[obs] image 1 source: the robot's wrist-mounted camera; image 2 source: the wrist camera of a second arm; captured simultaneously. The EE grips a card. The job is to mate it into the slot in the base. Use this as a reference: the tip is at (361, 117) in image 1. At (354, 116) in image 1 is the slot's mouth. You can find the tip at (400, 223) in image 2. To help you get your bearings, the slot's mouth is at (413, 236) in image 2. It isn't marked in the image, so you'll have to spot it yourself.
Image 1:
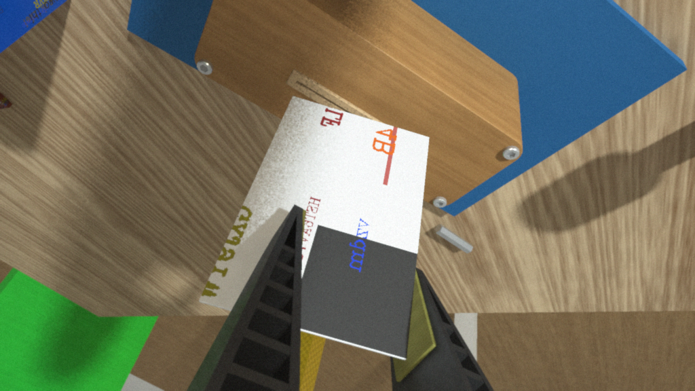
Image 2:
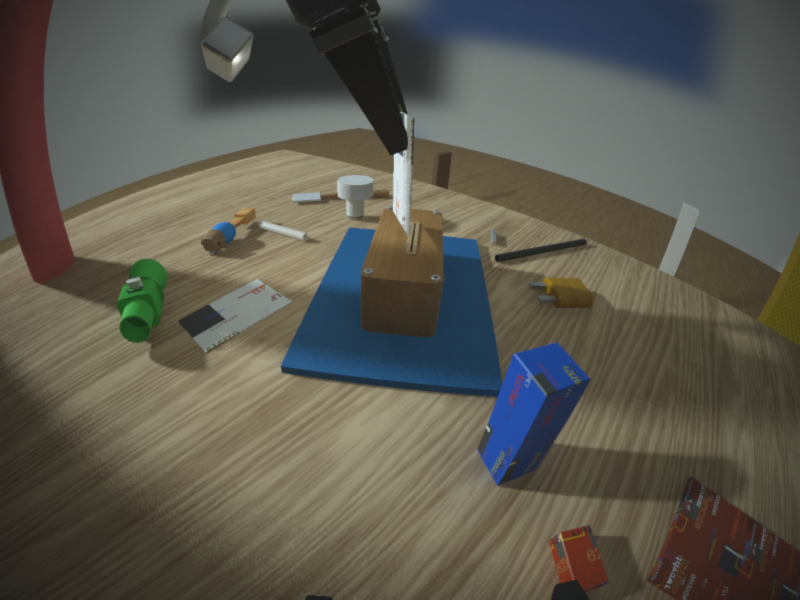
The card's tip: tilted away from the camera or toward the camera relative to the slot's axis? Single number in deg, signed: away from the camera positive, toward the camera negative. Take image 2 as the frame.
0

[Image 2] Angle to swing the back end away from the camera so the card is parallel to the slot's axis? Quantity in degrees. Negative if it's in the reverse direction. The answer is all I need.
0

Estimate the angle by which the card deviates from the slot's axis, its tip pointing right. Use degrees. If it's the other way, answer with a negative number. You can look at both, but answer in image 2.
+2

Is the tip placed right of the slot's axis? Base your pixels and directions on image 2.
No

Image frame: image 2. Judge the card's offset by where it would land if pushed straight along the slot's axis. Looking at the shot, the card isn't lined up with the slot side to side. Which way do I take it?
Right

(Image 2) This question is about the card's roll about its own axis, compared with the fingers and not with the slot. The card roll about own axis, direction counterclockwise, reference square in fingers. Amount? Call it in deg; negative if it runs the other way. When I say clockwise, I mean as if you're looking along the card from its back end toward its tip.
+18

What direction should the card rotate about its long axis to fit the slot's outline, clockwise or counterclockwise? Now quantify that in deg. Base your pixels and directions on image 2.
Clockwise, 18°

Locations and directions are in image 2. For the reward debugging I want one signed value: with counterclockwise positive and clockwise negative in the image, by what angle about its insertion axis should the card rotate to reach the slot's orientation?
-18°

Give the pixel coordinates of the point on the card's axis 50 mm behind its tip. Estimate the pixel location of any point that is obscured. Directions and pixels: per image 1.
(333, 219)

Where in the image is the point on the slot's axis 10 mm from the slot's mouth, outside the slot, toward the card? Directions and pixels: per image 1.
(349, 132)

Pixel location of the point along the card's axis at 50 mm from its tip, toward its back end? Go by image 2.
(402, 161)

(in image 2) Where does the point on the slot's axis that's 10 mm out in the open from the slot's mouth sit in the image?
(414, 224)

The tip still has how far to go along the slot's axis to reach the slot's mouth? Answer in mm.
10.8 mm

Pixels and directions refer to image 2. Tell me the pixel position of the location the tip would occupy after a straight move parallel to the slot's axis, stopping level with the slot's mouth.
(400, 235)

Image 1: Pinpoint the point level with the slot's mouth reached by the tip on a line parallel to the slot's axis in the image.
(366, 99)

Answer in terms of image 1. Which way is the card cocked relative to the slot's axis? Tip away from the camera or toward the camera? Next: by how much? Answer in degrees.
Away, 2°

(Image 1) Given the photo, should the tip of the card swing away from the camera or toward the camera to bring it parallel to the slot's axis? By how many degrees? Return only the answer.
Toward, 2°
